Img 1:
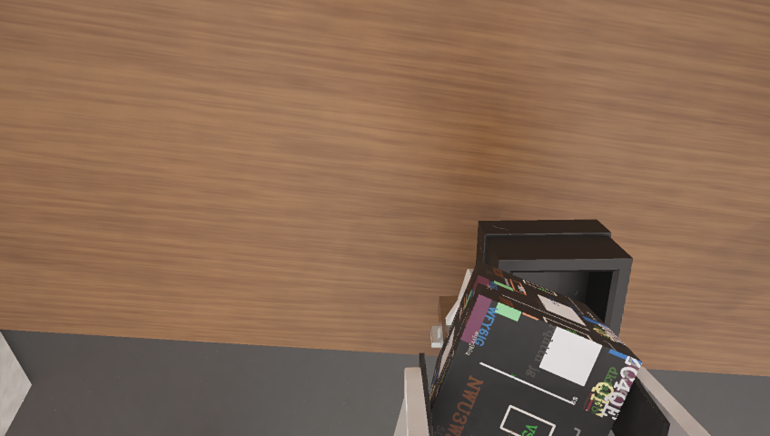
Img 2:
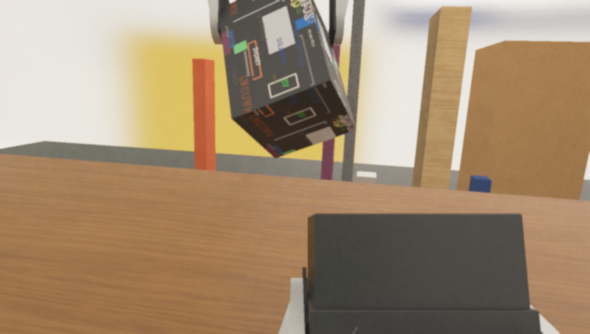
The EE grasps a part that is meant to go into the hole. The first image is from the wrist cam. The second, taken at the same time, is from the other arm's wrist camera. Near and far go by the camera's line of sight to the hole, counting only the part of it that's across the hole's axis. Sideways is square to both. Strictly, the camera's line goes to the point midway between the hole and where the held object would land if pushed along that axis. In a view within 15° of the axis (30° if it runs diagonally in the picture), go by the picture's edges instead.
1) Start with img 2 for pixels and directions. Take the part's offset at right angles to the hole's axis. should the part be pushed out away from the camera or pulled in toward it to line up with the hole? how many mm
pulled in toward the camera, 15 mm

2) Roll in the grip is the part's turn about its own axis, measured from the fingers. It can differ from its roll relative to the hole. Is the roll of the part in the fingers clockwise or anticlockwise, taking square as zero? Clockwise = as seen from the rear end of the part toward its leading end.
clockwise

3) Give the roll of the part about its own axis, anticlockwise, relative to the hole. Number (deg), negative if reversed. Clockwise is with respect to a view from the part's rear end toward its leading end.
-20

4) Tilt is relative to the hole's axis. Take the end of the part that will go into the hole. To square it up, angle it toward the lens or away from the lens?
Away from the lens

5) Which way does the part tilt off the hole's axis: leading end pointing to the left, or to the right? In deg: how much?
right, 12°

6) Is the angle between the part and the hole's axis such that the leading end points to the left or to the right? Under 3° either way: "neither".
right
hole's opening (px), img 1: (558, 317)
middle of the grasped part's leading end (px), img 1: (508, 332)
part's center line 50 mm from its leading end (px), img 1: (520, 380)
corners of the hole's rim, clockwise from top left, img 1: (513, 274), (614, 273), (600, 357), (506, 358)
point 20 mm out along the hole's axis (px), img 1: (573, 342)
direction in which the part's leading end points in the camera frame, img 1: [0.18, -0.05, 0.98]
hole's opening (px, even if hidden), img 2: (391, 215)
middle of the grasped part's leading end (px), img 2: (298, 125)
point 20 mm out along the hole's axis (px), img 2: (389, 163)
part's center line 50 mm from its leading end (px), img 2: (281, 41)
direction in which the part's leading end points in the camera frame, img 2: [0.17, 0.88, -0.44]
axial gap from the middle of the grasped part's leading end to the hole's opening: 40 mm
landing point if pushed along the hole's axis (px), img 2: (299, 216)
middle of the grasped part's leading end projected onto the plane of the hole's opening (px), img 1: (488, 283)

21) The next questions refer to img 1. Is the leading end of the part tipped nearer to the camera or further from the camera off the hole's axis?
further

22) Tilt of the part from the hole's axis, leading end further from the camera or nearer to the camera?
further
